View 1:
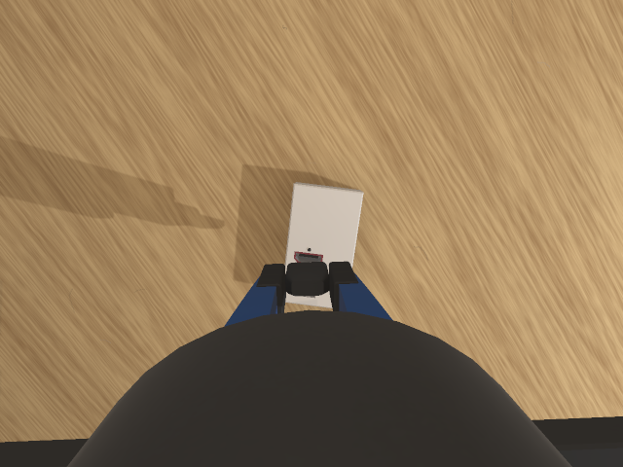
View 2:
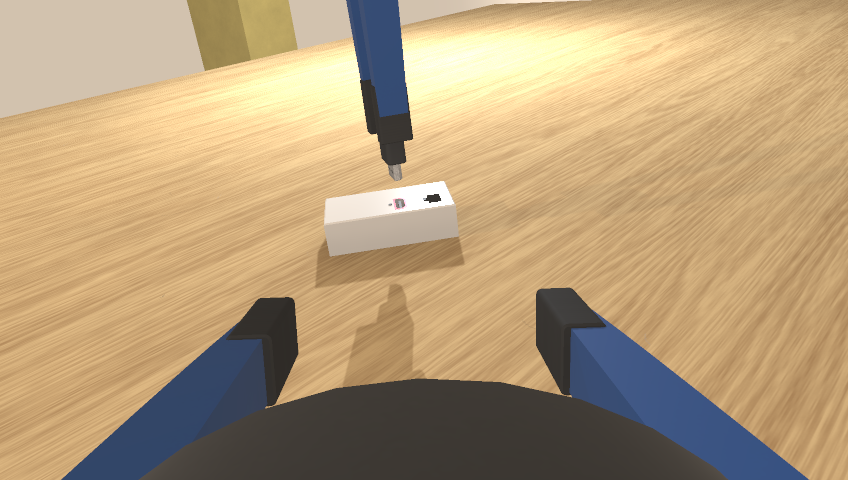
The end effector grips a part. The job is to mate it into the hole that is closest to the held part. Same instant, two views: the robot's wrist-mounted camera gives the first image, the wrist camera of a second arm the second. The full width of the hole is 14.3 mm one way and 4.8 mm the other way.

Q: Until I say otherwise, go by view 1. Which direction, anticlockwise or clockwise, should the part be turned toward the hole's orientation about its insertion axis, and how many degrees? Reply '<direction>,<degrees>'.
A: clockwise,8.5

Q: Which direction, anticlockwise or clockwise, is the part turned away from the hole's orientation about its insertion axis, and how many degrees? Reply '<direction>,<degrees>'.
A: anticlockwise,8.5

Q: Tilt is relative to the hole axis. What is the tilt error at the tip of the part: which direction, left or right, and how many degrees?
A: Left, 3.5°
